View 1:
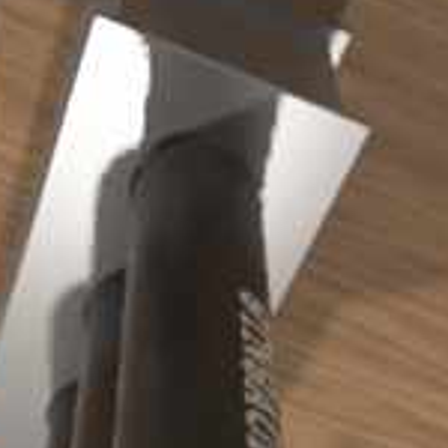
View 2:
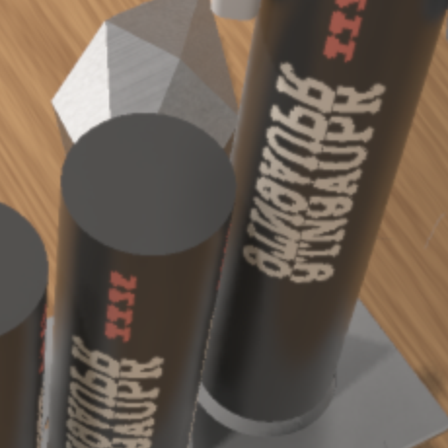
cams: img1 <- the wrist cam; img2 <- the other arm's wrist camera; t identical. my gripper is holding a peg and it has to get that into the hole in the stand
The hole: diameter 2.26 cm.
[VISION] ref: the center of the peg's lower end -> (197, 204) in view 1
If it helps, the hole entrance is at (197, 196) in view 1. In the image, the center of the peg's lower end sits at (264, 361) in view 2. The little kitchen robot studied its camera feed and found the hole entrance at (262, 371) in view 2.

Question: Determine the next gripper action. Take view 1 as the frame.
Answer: It's lined up and straight, so slide it straight in.
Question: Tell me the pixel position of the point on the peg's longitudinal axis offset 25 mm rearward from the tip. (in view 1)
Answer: (197, 289)
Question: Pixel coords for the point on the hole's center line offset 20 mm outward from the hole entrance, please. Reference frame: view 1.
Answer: (198, 261)
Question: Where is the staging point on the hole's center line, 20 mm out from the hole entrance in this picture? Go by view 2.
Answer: (279, 301)
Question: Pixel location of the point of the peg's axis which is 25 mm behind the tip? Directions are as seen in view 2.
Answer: (286, 270)
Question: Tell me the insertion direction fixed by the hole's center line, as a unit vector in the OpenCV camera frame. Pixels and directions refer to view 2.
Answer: [0.00, 0.51, 0.86]
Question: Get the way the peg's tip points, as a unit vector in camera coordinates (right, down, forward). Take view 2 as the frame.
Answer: [0.00, 0.51, 0.86]
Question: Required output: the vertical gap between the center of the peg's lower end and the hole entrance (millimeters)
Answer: 2.9
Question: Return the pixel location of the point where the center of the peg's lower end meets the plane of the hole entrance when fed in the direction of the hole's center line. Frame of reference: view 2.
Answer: (262, 371)
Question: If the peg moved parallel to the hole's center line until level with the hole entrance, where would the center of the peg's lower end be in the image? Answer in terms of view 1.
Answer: (197, 195)
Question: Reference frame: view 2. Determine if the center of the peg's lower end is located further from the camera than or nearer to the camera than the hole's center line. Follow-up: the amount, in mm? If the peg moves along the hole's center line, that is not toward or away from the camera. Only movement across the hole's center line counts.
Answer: 0.1 mm further
